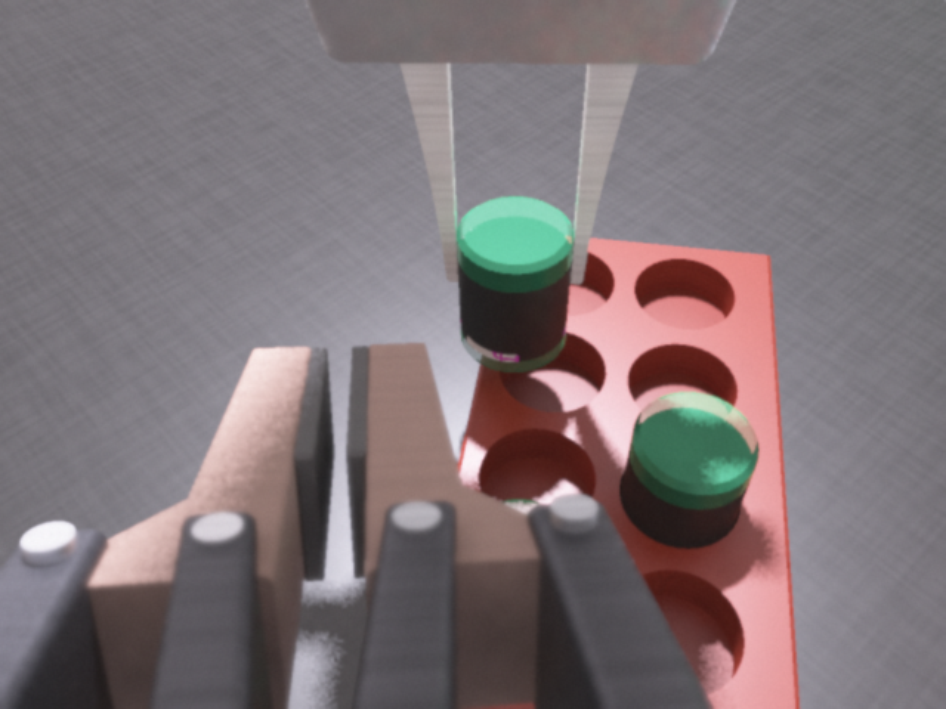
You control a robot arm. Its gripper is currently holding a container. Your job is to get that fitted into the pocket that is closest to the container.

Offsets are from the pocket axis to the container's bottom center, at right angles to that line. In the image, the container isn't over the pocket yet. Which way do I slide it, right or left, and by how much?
Right, 14.9 mm
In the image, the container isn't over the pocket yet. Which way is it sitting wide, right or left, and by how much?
Left, 14.9 mm
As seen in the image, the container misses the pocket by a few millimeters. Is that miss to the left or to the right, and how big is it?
To the left, 14.9 mm
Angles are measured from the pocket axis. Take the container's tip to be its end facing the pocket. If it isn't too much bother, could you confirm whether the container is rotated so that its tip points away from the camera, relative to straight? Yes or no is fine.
No
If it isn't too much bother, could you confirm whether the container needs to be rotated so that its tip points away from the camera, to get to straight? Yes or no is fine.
Yes
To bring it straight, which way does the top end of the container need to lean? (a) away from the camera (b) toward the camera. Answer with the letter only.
b
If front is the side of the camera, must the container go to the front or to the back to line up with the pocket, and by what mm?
To the front, 4.0 mm.
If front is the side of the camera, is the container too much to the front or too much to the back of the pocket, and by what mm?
Too much to the back, 4.0 mm.
